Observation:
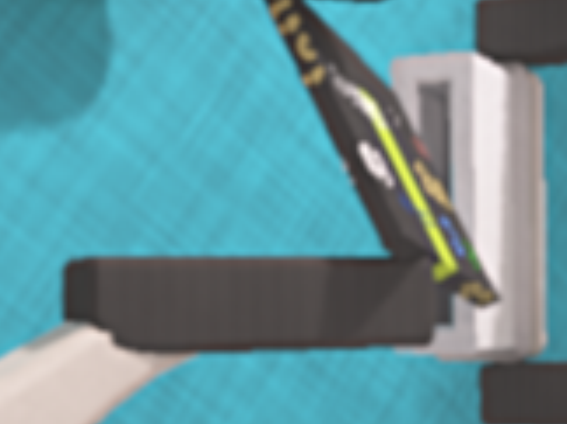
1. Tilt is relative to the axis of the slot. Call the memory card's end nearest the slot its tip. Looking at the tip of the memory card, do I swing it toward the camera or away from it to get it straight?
Toward
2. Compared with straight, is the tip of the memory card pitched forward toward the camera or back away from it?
The tip is pitched back away from the camera.
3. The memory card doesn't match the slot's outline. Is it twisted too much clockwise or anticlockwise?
anticlockwise
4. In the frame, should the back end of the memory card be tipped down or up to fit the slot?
down
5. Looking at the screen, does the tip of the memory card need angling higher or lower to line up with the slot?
Higher
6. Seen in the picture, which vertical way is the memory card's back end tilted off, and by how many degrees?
Up, 9°
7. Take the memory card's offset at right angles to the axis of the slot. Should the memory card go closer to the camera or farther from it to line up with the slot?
Farther
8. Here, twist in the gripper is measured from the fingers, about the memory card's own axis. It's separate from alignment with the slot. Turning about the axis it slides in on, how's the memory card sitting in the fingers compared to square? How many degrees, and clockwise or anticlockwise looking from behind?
28 degrees anticlockwise
